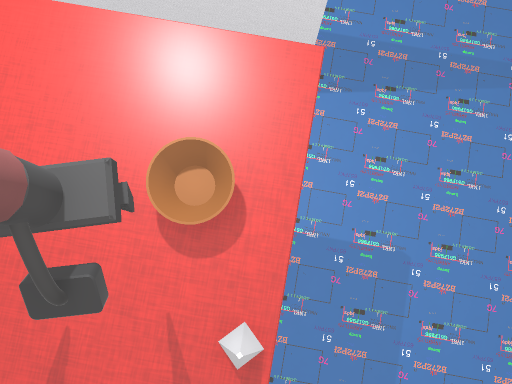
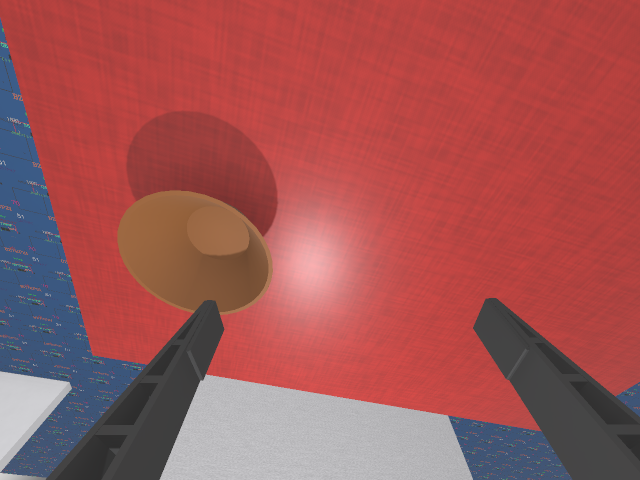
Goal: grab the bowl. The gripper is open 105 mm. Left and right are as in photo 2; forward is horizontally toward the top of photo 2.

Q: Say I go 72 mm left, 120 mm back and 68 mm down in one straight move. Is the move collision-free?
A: Yes.
